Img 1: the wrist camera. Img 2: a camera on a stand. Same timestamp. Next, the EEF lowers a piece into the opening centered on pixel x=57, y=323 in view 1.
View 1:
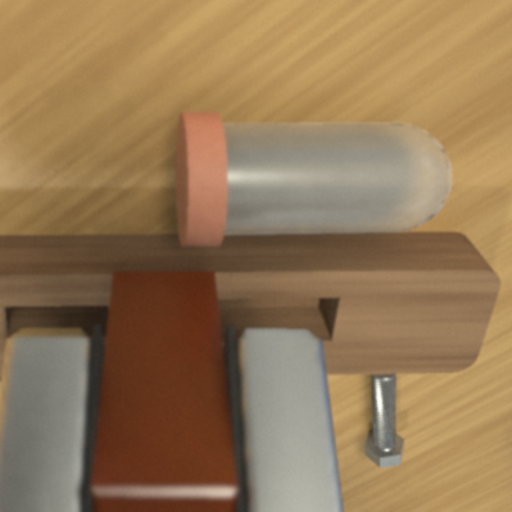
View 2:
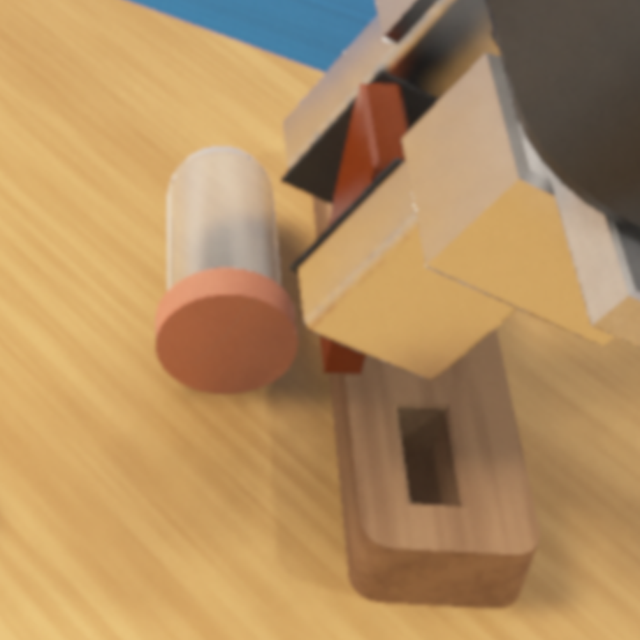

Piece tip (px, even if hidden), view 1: (163, 282)
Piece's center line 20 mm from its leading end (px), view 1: (163, 369)
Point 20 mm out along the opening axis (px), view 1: (49, 408)
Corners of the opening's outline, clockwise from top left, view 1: (4, 308), (109, 307), (109, 338), (7, 340)
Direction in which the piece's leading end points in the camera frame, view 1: [0.02, -0.50, 0.87]
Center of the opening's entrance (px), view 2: (428, 452)
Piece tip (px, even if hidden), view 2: (336, 333)
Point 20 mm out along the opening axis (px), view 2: (454, 354)
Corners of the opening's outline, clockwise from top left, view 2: (396, 404), (446, 406), (462, 504), (410, 501)
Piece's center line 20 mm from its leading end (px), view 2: (359, 240)
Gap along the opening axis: 5.0 mm
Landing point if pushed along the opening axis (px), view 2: (332, 356)
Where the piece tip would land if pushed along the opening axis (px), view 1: (161, 265)
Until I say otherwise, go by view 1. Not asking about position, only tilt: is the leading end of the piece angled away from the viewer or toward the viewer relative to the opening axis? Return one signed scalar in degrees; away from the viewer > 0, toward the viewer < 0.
-1
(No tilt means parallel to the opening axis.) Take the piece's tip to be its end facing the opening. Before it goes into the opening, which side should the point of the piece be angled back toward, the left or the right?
It should be angled back toward the left.
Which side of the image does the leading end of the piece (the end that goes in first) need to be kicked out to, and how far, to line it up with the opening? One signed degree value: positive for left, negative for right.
4°
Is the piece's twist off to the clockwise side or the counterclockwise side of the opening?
counterclockwise
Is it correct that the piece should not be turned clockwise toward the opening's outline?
No
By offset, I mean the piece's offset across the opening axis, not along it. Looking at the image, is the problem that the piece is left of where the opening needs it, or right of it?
It's right of it.
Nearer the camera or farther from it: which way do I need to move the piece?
Farther from it.
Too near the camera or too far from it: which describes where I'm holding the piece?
Too near the camera.
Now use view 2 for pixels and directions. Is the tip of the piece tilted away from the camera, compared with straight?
Yes
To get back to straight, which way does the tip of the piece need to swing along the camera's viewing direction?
Toward the camera
